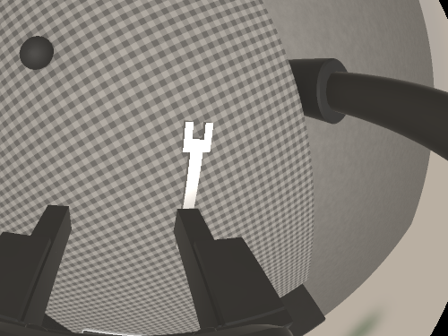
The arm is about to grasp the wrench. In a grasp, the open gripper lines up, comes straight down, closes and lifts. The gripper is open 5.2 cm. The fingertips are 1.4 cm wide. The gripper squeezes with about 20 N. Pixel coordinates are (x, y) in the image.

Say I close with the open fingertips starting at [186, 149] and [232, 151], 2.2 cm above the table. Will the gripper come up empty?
Yes.
